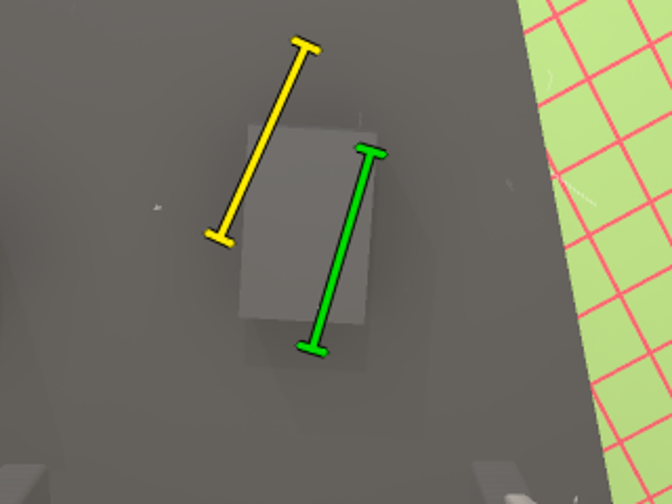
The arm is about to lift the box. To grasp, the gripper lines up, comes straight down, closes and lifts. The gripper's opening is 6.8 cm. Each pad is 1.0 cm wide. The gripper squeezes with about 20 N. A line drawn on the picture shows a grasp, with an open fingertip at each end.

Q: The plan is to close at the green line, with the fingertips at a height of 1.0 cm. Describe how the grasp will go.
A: A finger hits the box on the way in.
